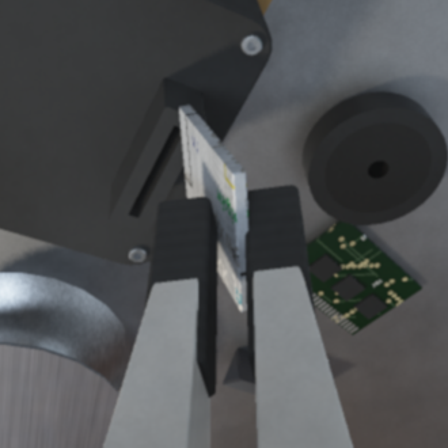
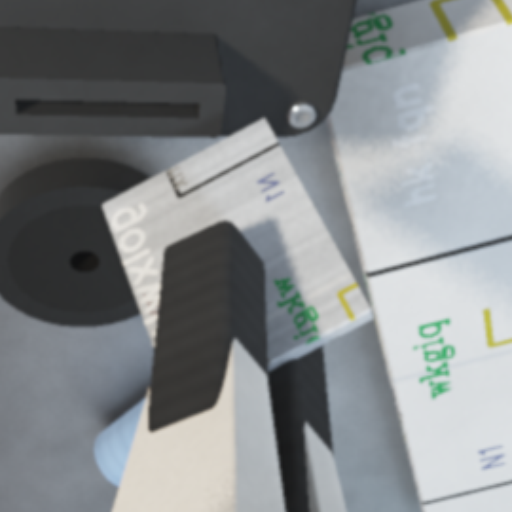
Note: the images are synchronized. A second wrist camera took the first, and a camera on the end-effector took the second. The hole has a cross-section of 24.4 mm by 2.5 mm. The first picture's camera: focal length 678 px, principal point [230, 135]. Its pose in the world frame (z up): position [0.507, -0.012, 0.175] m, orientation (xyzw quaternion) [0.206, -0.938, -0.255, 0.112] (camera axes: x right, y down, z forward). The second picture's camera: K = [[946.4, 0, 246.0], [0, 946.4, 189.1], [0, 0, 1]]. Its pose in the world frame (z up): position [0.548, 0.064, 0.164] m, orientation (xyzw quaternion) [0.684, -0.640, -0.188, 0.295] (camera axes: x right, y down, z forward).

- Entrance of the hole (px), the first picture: [155, 173]
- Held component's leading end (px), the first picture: [189, 164]
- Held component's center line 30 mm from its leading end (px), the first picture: [239, 238]
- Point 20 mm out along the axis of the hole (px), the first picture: [157, 236]
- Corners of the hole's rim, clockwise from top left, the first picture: [174, 125], [185, 129], [138, 218], [127, 214]
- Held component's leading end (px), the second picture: [185, 165]
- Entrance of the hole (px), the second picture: [109, 109]
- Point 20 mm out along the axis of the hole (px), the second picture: [110, 207]
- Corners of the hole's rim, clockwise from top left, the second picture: [15, 99], [200, 103], [198, 118], [16, 114]
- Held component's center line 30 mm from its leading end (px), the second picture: [270, 350]
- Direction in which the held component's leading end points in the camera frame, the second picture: [-0.35, -0.70, 0.62]
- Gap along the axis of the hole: 9 mm
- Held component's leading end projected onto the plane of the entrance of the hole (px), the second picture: [181, 126]
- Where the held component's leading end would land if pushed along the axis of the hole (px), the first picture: [187, 140]

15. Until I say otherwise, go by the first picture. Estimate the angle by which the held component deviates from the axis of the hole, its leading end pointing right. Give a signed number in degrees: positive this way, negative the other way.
-12

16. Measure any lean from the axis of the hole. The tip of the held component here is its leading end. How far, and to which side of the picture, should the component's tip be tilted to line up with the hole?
12° to the right

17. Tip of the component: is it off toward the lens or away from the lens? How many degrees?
Away from the lens, 11°

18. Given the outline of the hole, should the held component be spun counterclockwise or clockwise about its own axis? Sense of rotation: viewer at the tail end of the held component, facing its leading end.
Clockwise

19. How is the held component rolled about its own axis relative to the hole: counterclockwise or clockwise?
Counterclockwise

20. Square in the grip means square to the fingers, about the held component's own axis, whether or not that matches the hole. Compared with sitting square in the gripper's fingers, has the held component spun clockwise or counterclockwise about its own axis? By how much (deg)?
Clockwise, 7°

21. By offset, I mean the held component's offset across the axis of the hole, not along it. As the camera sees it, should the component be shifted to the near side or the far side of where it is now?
the far side

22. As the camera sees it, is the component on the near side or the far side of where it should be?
the near side
